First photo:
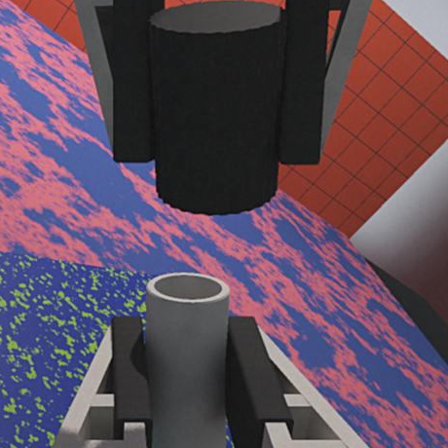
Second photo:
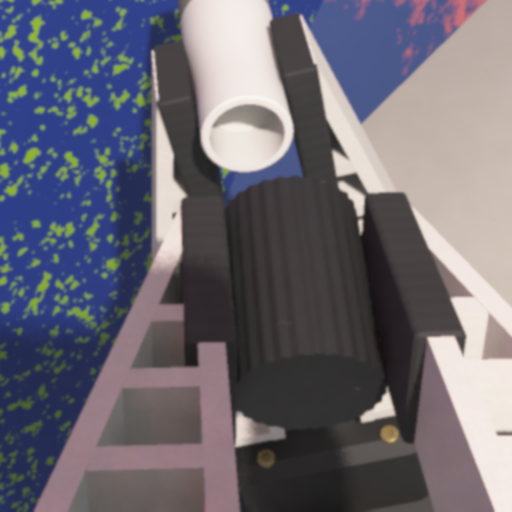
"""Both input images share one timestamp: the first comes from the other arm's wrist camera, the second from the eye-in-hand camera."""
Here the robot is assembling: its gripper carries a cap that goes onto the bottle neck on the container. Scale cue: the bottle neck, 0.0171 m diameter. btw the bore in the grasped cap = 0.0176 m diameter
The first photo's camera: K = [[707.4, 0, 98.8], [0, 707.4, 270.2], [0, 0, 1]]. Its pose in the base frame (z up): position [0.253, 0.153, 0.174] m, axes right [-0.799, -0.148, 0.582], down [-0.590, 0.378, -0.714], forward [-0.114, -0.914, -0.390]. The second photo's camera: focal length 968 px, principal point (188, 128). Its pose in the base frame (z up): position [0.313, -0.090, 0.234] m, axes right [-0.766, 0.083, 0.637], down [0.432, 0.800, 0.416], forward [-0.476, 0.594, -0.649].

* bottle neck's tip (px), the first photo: (187, 286)
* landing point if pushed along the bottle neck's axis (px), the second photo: (271, 145)
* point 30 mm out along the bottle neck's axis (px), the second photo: (267, 242)
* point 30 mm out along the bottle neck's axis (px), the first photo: (194, 140)
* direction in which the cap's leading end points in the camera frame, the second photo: [-0.02, -0.73, 0.68]
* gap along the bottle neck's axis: 21.7 mm
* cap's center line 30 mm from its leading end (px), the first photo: (217, 26)
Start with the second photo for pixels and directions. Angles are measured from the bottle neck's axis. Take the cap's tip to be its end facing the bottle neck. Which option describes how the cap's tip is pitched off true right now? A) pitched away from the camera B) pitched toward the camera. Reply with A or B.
B
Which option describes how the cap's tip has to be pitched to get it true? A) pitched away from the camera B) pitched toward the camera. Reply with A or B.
A
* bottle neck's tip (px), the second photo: (247, 135)
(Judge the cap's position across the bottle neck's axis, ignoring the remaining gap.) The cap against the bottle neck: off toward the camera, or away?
away
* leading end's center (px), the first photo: (215, 187)
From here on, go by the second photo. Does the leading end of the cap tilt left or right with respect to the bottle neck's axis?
right
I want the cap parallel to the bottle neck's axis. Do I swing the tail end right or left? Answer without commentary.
right
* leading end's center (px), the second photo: (288, 219)
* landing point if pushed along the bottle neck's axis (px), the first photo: (209, 292)
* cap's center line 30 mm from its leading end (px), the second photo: (307, 382)
